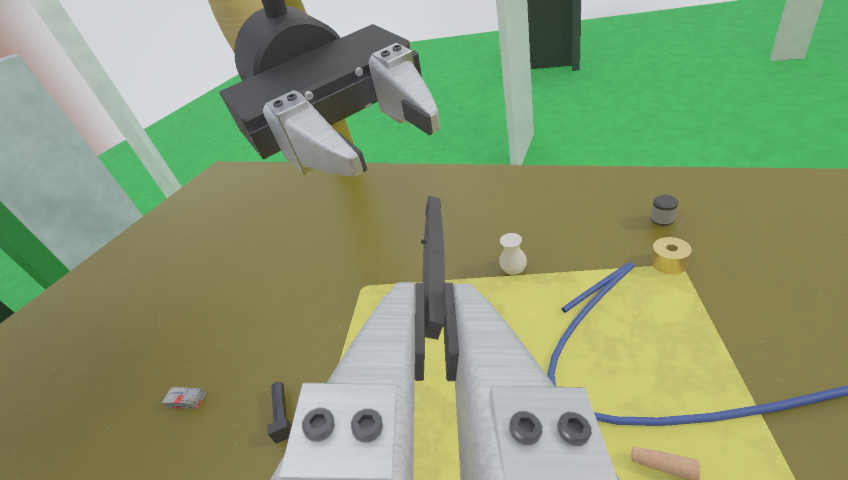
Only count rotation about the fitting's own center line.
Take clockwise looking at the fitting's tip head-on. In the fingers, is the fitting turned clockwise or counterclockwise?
counterclockwise
